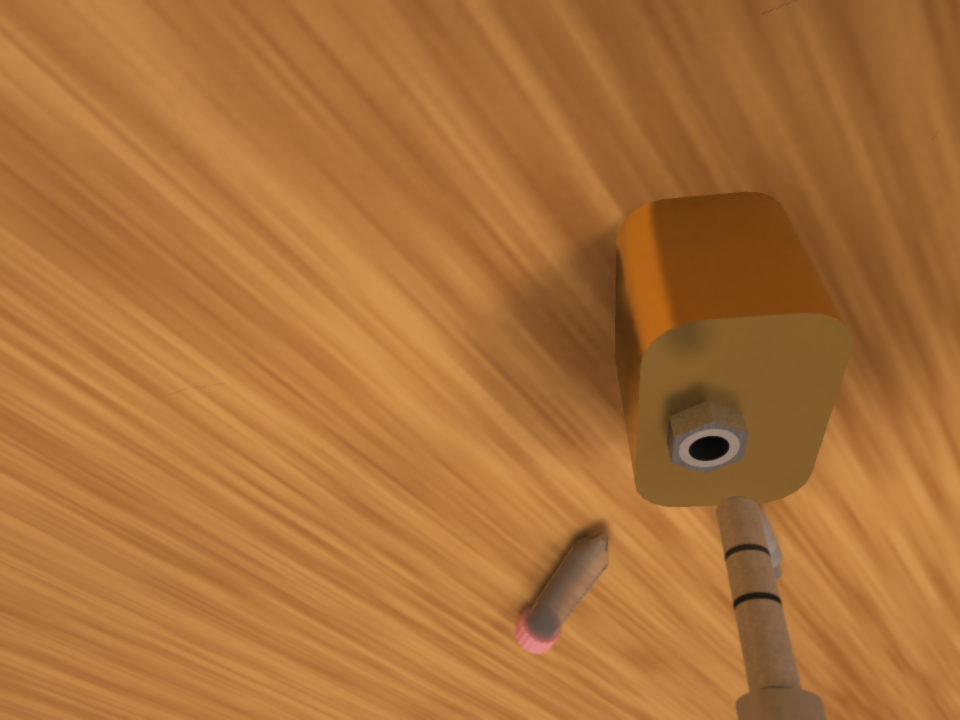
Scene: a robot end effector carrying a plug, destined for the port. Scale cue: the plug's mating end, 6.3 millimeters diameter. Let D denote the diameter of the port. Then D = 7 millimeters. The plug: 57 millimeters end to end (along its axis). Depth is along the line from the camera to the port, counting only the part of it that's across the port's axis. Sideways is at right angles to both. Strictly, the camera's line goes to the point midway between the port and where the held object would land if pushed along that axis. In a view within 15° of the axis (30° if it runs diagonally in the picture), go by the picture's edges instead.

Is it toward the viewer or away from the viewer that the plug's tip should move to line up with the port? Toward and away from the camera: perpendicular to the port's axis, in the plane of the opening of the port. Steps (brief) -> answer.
Tip at (736,504), port at (708,448)
Gap along the axis ≈ 14.7 mm
Pushed straight in, it lands at (716,432)
Its miss has a component of 13.7 px toward the viewer
Scale that way ≈ 3.63 px/mm
Offset = 13.7 / 3.63 = 3.8 mm
Final answer: away
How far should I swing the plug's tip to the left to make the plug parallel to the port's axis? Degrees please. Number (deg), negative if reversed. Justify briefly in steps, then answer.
Tip at (736,504)
30 mm back along its center line: (778,704)
If it were straight, that would be at (792,705)
The difference has a component of 13.6 px to the left
At about 8.41 px/mm, that's 13.6 / 8.41 = 1.6 mm
Its tail end leans asin(1.6 / 30) = 3° that way, so its tip points to the right
Final answer: +3
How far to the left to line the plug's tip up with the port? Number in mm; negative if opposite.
+1.8
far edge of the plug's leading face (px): (738,512)
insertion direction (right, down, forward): [0.03, -0.69, 0.73]
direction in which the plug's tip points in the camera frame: [0.09, -0.69, 0.72]
